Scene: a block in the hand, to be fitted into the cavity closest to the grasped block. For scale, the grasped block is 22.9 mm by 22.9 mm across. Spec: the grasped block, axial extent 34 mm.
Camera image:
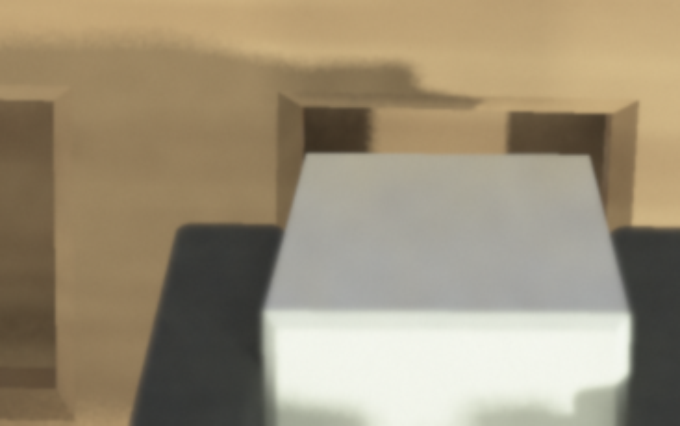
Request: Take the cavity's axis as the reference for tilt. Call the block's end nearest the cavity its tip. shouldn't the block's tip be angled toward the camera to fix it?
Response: yes
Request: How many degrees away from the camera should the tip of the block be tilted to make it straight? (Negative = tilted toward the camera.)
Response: -3°
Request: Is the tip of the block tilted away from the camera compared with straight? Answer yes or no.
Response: yes
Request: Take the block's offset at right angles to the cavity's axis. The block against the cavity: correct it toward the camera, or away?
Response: away
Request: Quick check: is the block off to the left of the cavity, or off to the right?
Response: It's off to the left.
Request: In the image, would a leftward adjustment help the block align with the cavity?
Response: No
